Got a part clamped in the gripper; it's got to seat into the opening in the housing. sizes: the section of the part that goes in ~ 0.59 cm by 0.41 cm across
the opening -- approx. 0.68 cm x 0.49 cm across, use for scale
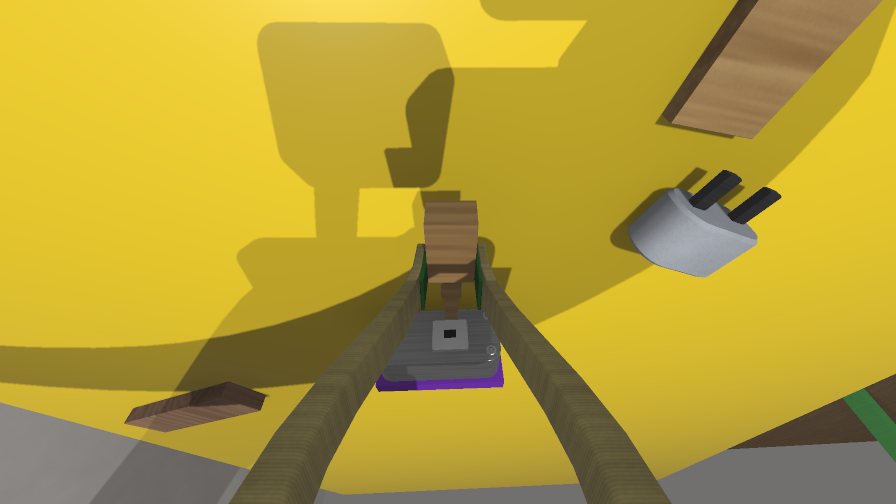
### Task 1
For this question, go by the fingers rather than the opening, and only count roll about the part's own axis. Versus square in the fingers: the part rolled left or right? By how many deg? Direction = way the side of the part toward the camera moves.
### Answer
0°
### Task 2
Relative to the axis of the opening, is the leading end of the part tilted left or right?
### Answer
Left
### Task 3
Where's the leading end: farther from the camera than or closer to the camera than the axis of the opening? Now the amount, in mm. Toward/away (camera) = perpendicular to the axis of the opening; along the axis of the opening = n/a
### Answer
Closer, 5.2 mm
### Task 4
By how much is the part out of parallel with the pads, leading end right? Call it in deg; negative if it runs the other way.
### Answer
0
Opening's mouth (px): x=449, y=333
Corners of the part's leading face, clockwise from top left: x=445, y=311, x=457, y=311, x=457, y=319, x=444, y=319
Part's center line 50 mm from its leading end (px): x=451, y=241
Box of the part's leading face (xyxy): [444, 311, 457, 319]
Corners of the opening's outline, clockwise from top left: x=443, y=329, x=455, y=329, x=456, y=337, x=443, y=338
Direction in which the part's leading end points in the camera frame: [0.00, 0.68, 0.73]
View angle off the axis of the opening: 28°
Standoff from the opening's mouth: 27.5 mm
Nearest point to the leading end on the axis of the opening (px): x=447, y=306
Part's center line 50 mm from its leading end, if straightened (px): x=445, y=241
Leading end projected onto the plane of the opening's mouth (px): x=453, y=342
